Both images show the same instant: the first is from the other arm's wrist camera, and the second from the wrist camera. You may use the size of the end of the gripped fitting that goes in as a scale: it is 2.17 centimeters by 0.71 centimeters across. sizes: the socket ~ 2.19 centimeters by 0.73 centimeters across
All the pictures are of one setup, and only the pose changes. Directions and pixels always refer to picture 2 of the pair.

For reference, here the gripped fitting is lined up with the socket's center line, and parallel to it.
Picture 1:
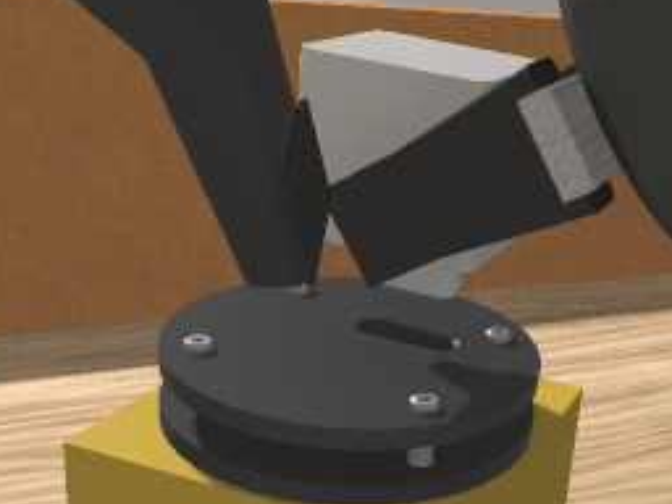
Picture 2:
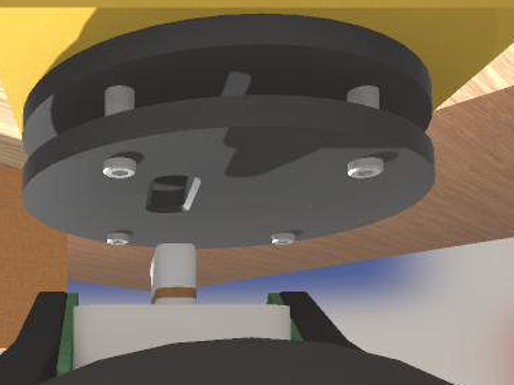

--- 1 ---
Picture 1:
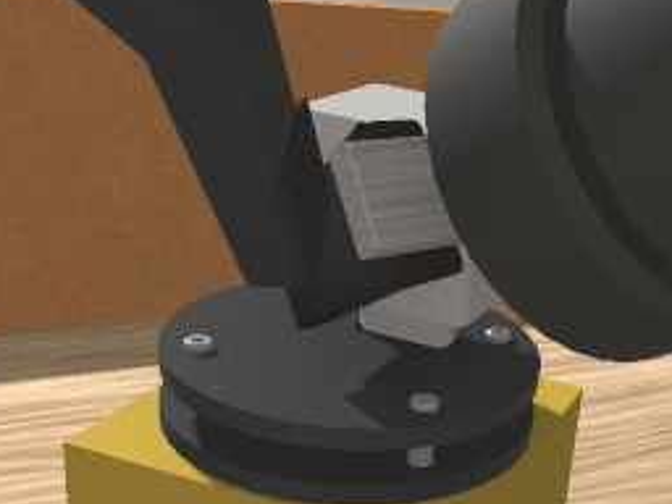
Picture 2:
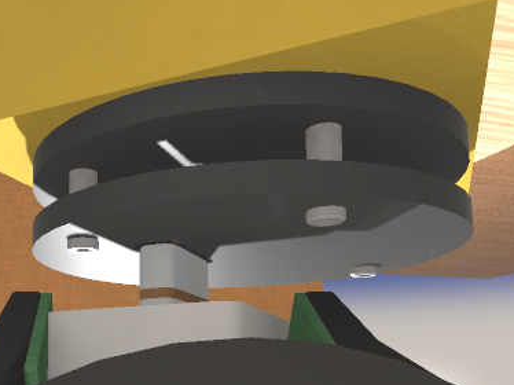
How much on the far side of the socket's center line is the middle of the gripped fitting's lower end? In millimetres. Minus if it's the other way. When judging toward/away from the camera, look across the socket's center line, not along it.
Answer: 0.0
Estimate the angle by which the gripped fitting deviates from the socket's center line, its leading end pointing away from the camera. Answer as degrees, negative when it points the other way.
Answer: 0
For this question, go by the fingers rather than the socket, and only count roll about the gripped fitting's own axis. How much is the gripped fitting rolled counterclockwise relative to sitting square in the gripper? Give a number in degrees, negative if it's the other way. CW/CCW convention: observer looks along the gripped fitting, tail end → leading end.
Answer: 28
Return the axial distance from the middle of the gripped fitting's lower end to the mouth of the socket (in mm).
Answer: 0.1

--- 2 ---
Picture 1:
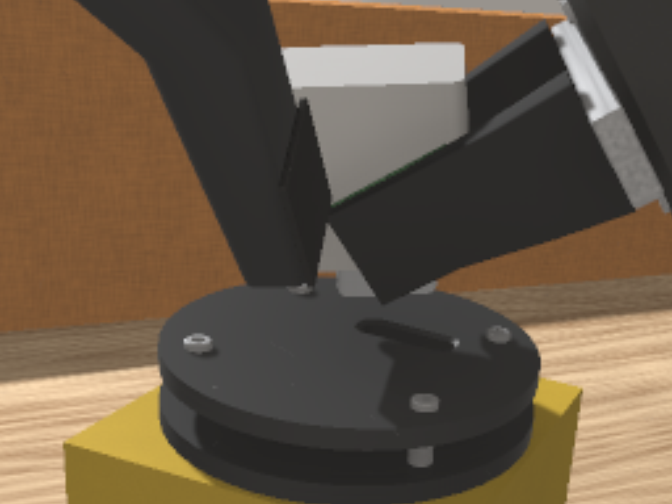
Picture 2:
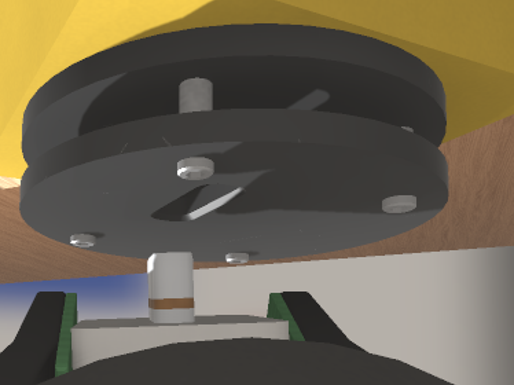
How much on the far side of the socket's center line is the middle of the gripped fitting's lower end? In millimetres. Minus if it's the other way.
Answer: 4.4
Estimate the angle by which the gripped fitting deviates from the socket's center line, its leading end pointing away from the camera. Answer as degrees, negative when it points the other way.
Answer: -9
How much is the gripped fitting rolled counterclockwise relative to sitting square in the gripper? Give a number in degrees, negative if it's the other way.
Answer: 0
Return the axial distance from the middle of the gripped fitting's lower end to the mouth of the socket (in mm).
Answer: 8.7
